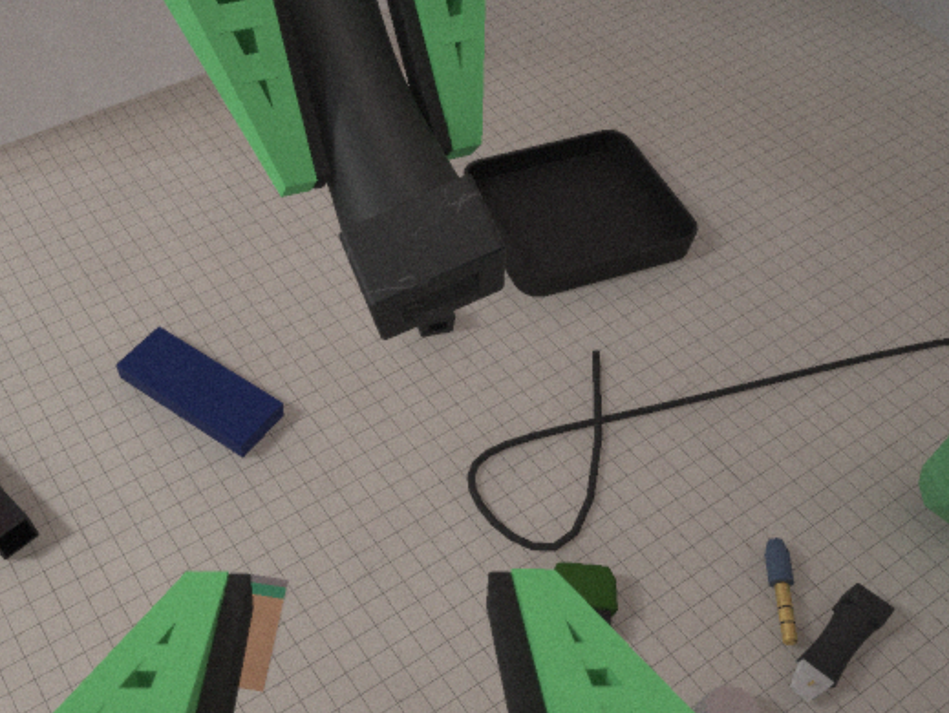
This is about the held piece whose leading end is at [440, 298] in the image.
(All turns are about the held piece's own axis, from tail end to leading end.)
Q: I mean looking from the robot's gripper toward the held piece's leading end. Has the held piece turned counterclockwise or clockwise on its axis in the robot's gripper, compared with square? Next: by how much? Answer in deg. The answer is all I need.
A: Clockwise, 17.8°
